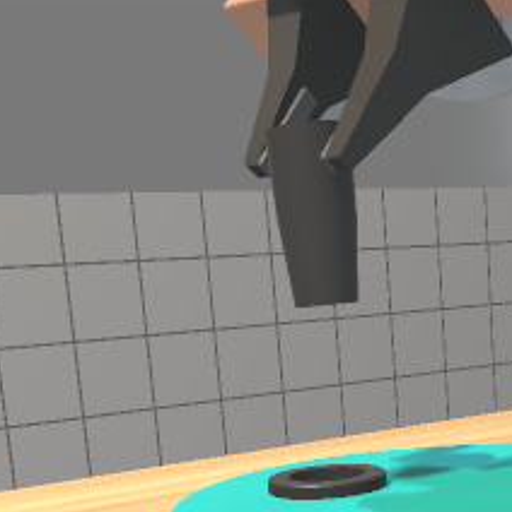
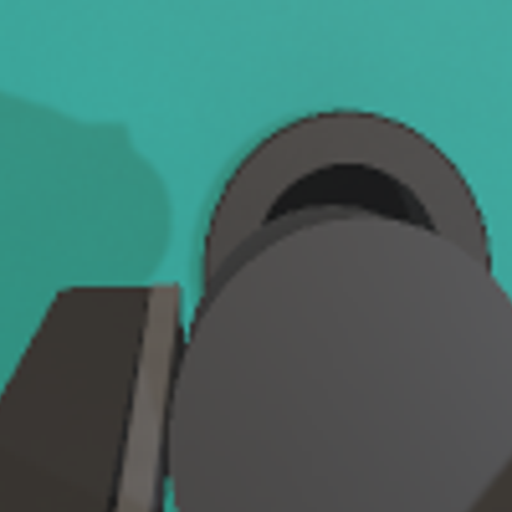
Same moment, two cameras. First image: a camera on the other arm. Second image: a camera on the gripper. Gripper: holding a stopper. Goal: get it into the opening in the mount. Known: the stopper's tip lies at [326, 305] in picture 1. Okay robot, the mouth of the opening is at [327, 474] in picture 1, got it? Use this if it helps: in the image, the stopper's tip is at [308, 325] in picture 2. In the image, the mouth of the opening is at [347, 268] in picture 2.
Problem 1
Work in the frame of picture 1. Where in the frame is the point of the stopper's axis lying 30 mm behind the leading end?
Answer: [310, 158]
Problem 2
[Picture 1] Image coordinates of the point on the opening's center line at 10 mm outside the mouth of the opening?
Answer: [323, 428]
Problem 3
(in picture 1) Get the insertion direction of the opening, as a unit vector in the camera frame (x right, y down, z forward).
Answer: [0.06, 0.98, 0.20]
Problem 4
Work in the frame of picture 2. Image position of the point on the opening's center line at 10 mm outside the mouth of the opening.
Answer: [352, 281]
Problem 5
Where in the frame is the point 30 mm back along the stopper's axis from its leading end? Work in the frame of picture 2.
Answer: [351, 409]
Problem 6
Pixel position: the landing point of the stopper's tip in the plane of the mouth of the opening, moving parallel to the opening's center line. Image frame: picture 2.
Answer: [301, 270]
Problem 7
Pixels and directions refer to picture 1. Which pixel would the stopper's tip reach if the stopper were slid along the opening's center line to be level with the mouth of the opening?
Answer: [340, 475]
